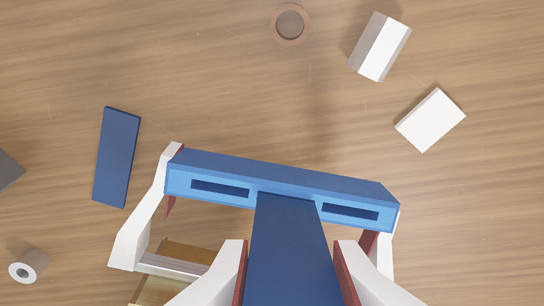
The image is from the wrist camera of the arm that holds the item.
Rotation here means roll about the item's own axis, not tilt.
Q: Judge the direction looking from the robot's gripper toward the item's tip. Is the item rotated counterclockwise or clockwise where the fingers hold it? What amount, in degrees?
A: 10° clockwise
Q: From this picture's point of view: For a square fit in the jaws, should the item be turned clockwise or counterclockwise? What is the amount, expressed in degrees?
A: 10° counterclockwise
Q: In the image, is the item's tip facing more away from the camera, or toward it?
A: Away
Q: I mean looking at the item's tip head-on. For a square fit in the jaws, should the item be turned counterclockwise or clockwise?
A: Clockwise
